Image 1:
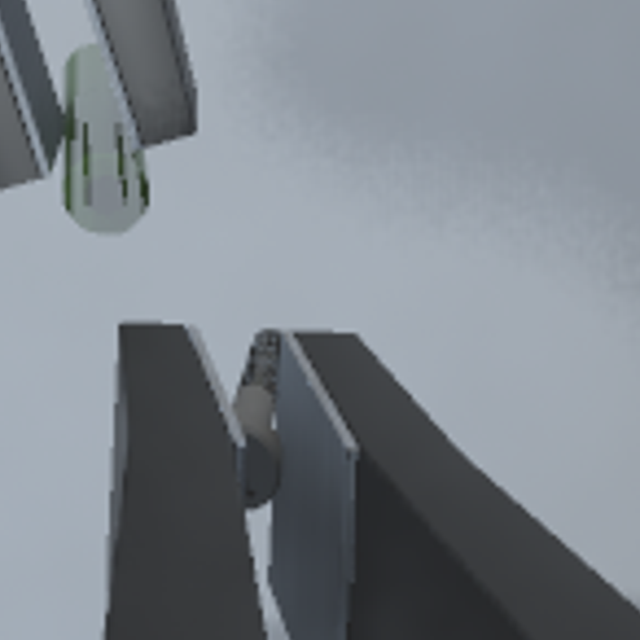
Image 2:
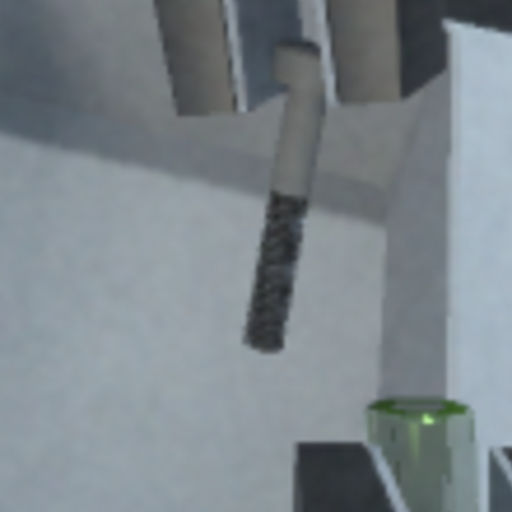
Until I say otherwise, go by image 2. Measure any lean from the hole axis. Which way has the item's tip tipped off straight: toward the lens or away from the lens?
Away from the lens, by 10°.
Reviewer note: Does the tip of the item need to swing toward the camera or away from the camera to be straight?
The tip needs to swing 10° toward the camera.
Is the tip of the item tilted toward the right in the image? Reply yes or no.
no
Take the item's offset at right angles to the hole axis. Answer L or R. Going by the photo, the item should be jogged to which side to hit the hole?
R
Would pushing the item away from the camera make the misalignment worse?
Yes
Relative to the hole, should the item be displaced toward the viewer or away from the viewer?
Toward the viewer
